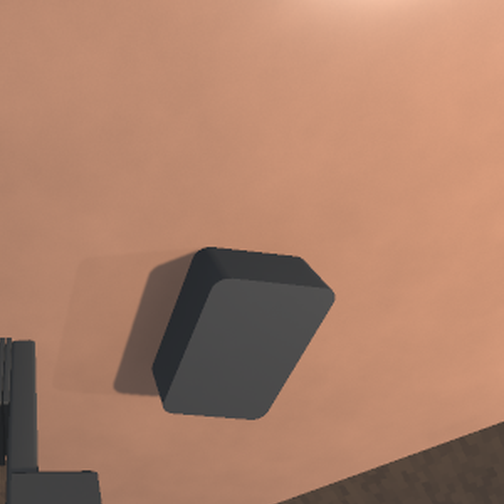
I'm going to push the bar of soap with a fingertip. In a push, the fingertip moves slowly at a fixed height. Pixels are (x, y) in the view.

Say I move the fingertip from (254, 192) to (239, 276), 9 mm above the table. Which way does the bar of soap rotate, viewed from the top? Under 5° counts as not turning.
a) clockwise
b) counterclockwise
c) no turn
c
